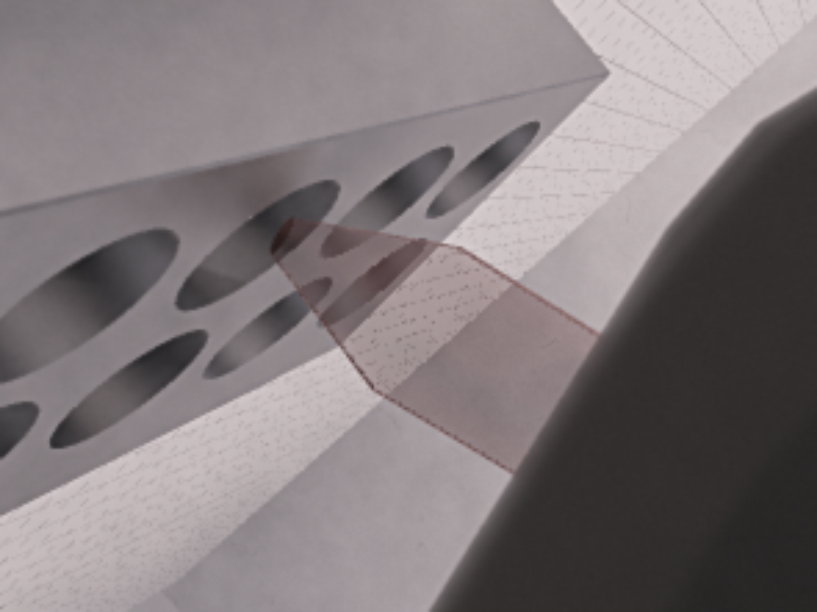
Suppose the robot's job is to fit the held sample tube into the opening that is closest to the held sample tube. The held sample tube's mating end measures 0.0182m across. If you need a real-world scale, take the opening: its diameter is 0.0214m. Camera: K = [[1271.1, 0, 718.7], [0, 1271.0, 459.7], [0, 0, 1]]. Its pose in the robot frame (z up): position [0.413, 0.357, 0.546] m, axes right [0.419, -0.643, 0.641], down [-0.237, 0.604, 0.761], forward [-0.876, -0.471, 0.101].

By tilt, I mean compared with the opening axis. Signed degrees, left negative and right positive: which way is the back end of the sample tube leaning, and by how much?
+18°
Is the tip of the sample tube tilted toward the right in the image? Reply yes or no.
no
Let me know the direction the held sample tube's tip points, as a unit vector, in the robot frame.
[-0.11, 0.29, -0.95]
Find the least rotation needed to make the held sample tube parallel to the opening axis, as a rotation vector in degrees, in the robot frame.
[-17, -6, 0]
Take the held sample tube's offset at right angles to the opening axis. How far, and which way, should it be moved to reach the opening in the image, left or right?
2 mm left
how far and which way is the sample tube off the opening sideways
2 mm right
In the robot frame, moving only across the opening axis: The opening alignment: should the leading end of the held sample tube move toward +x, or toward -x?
-x
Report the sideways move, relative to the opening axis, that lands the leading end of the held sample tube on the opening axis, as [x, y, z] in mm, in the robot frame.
[-2.0, 1.9, 0.0]
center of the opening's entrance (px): (260, 246)
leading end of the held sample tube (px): (281, 235)
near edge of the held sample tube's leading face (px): (278, 231)
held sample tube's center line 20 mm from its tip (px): (447, 336)
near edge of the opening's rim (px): (240, 225)
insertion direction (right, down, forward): [-0.64, -0.76, -0.10]
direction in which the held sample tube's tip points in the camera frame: [-0.84, -0.52, -0.14]
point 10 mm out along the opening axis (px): (323, 318)
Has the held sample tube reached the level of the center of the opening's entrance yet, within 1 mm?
yes
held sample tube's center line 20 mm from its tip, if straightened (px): (407, 381)
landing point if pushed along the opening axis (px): (276, 229)
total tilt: 18 degrees
